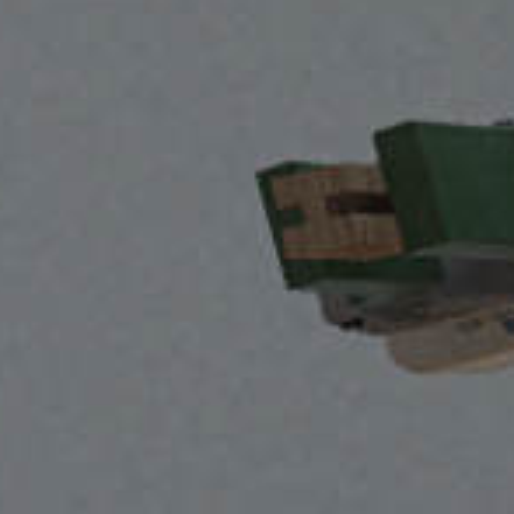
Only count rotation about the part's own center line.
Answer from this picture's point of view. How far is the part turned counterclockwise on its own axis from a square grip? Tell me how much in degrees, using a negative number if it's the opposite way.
-5
